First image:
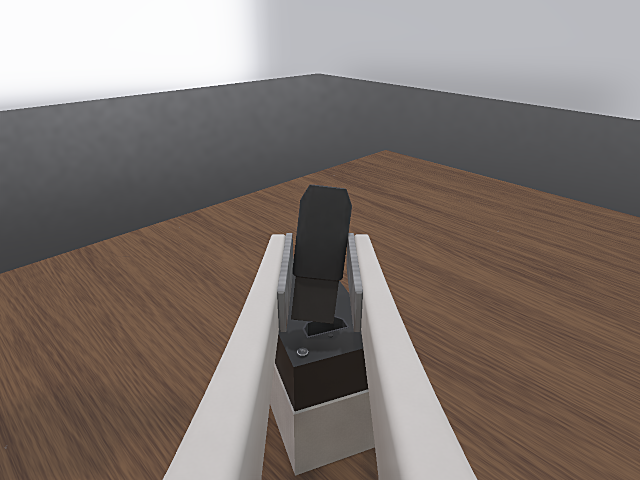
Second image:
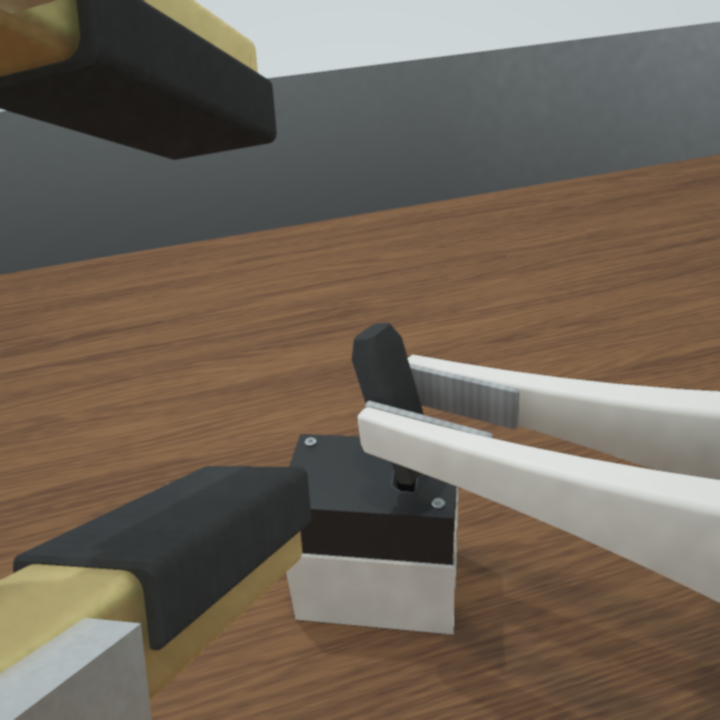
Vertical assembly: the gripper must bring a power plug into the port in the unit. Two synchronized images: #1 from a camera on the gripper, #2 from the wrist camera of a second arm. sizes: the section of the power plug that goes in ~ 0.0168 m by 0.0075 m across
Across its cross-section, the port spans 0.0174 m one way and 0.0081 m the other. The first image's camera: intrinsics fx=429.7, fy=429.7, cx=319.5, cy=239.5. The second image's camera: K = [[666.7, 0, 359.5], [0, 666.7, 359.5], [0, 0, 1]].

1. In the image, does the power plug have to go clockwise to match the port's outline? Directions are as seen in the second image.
No.

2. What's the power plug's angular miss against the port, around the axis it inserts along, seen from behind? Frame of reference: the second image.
21 degrees clockwise

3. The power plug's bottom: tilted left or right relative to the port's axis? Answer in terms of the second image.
right

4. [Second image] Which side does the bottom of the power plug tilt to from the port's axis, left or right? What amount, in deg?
right, 13 degrees

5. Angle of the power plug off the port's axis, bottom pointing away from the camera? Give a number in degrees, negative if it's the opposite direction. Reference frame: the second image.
-14

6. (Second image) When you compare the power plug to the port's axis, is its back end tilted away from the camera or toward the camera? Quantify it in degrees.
away, 14 degrees

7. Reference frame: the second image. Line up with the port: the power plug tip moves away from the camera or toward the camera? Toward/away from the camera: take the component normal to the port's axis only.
away

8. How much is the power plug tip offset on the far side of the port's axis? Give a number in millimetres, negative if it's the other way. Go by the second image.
-7

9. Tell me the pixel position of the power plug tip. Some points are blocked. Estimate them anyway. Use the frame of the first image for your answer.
x=312, y=318

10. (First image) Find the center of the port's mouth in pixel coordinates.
x=324, y=325

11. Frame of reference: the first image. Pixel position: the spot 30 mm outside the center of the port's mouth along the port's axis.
x=325, y=264

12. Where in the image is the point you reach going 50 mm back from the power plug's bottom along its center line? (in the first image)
x=327, y=193

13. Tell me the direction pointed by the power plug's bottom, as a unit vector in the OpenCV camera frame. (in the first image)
[-0.12, 0.98, 0.17]

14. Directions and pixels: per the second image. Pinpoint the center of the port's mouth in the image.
x=405, y=474

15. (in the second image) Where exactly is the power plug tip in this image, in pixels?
x=413, y=470

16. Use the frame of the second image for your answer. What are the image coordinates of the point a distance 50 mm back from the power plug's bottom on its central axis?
x=374, y=338

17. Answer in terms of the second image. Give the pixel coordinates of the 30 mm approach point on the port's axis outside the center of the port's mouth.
x=402, y=409

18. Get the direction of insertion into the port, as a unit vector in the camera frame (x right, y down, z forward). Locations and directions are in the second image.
[0.07, 0.83, 0.56]

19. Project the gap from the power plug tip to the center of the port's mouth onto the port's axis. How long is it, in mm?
9 mm

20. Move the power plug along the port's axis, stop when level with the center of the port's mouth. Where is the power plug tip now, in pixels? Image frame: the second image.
x=414, y=488

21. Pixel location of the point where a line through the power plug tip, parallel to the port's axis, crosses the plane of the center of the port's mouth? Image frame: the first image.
x=311, y=335

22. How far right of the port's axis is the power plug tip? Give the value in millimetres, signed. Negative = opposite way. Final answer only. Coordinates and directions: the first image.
-5
